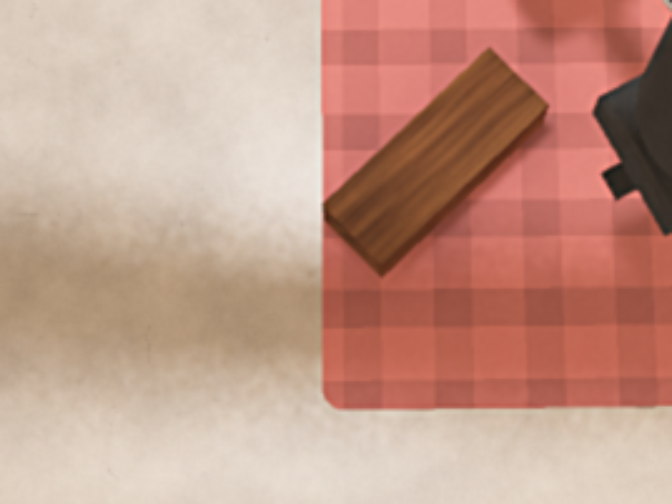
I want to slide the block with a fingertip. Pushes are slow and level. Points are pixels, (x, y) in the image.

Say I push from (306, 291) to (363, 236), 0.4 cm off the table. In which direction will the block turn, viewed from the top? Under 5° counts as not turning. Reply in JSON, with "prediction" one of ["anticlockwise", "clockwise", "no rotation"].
{"prediction": "no rotation"}
